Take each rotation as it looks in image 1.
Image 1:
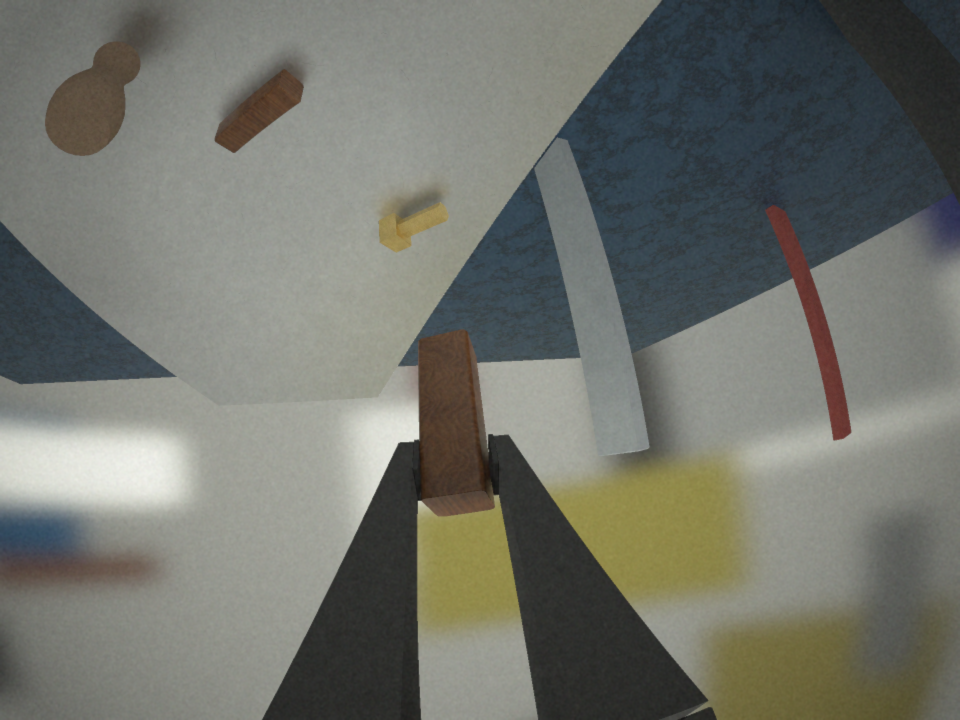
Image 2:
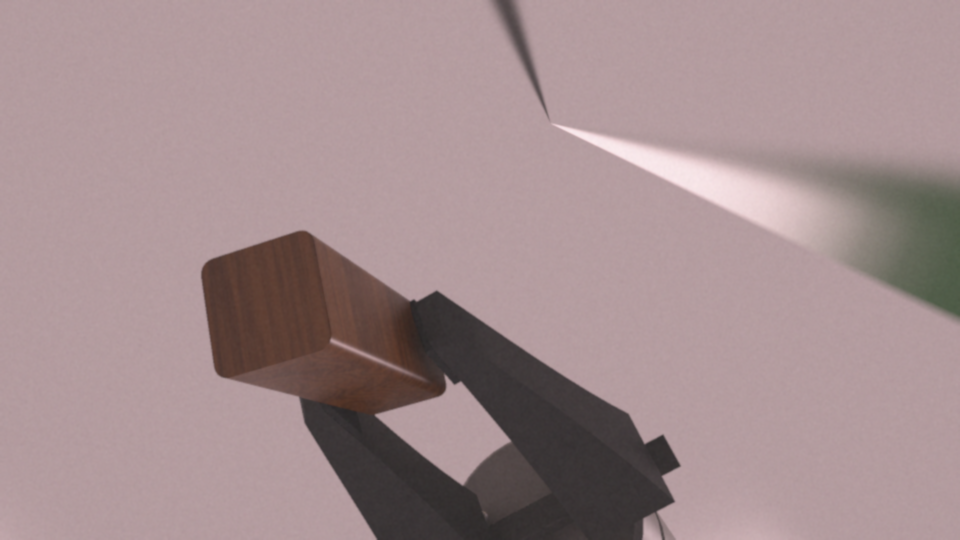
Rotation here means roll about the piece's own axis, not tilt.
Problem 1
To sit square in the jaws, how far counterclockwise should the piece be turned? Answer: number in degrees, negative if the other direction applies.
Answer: -13
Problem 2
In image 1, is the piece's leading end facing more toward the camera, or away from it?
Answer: Away
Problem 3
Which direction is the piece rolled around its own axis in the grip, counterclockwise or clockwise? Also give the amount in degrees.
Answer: Counterclockwise, 13°
